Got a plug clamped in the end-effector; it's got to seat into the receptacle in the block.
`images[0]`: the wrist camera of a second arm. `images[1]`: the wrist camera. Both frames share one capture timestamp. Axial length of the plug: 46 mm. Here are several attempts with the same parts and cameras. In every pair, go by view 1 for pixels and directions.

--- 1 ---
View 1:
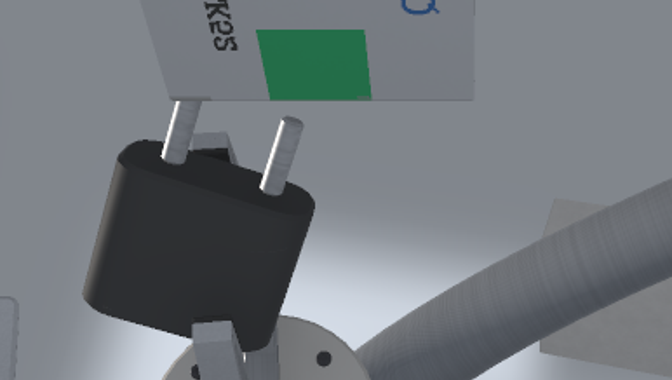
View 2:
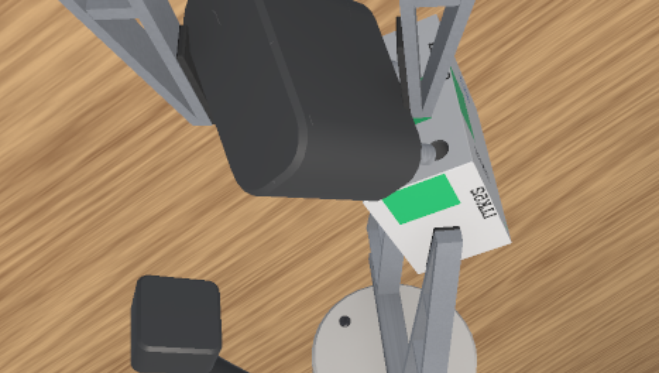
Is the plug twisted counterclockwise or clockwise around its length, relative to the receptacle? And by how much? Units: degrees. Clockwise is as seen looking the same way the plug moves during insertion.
0 deg
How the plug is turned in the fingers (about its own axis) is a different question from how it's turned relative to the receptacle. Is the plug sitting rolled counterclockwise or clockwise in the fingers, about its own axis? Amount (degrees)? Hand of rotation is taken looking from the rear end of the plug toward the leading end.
Counterclockwise, 22 deg
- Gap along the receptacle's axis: 15.3 mm

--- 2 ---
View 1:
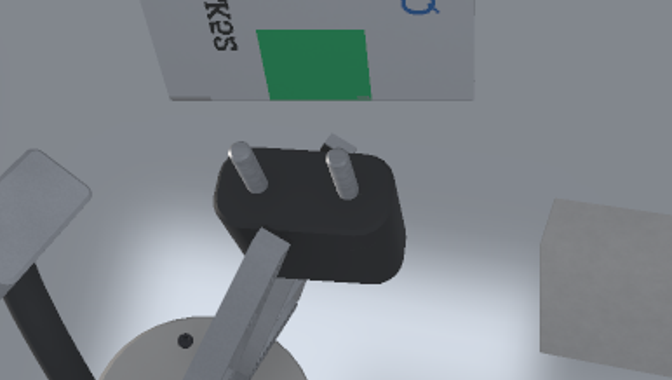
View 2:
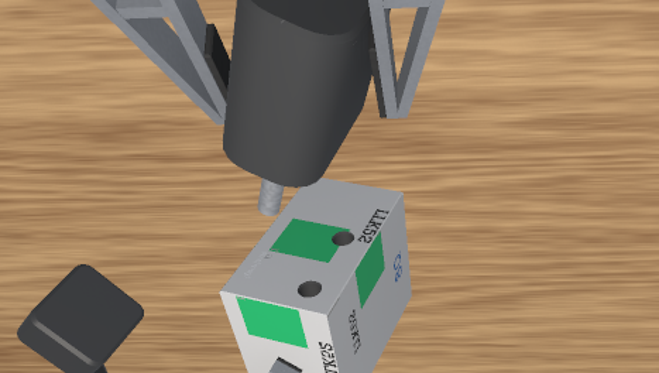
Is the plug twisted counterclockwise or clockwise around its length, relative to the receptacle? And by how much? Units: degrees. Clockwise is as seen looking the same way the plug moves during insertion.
Counterclockwise, 5 deg
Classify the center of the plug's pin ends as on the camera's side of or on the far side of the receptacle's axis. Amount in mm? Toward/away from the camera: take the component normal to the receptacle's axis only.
Camera's side, 2.5 mm
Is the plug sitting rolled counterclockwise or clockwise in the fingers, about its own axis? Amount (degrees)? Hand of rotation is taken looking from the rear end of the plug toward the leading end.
Clockwise, 16 deg
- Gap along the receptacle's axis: 24.8 mm

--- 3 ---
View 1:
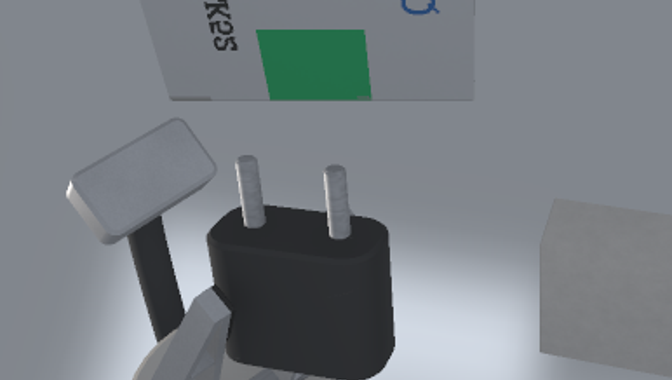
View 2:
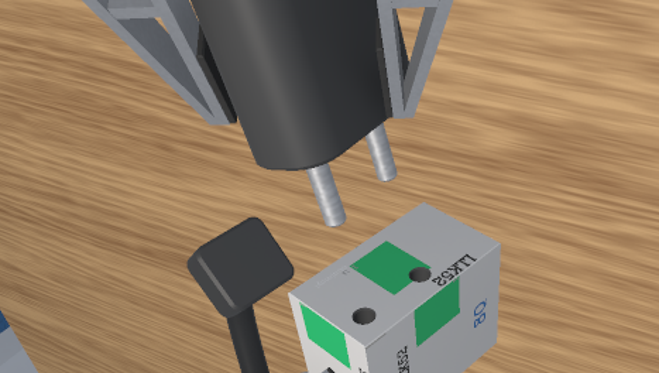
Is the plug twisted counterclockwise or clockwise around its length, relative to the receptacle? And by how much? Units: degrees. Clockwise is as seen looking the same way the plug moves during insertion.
Counterclockwise, 14 deg
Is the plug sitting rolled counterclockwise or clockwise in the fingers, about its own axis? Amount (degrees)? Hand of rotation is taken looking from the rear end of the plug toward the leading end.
Clockwise, 31 deg
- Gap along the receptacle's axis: 30.6 mm

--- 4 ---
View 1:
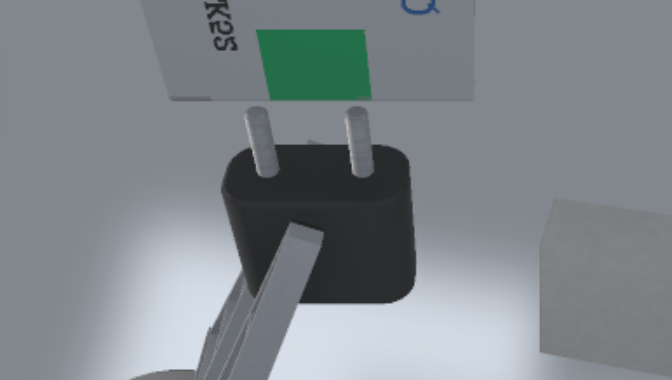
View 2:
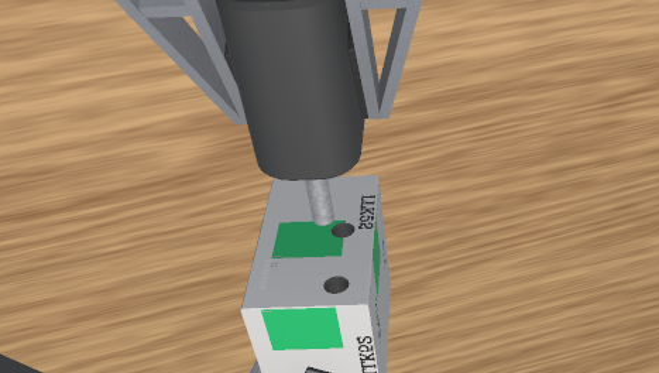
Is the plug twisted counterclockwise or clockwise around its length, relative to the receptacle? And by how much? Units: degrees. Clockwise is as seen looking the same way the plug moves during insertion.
0 deg
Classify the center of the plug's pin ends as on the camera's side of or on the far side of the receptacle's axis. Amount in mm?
0.0 mm
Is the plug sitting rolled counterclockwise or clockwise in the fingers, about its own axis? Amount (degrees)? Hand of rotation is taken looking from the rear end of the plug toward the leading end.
0 deg
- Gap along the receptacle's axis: 17.6 mm
